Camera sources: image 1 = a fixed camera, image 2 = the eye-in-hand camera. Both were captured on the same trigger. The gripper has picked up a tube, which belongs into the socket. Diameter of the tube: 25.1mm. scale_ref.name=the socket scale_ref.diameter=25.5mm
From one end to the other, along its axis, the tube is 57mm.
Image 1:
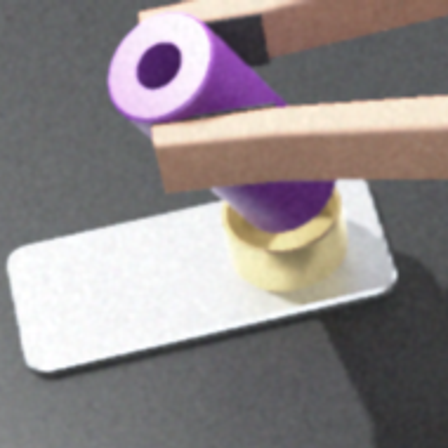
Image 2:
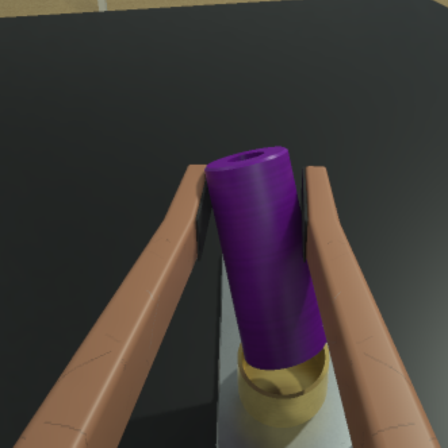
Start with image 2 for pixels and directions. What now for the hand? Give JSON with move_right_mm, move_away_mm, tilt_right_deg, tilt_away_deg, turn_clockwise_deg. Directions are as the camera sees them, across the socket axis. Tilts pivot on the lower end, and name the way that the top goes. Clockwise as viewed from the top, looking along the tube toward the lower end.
{"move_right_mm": -0.7, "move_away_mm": 2.6, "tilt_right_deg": 14, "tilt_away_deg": -23, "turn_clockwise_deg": 0}
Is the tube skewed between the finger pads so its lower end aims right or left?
Right
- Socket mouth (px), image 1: [281, 209]
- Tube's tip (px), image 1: [288, 182]
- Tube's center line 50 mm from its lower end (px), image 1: [175, 80]
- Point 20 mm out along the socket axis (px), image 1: [269, 145]
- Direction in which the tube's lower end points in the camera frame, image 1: [0.40, 0.29, 0.87]
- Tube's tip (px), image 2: [286, 344]
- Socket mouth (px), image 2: [283, 354]
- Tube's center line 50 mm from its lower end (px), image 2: [250, 178]
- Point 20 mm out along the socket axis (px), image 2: [284, 305]
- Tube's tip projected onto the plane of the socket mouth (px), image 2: [285, 362]
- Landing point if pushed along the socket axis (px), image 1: [292, 205]
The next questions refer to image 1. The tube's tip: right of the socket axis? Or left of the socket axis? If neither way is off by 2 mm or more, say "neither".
Right
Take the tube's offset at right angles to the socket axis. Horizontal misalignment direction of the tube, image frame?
right
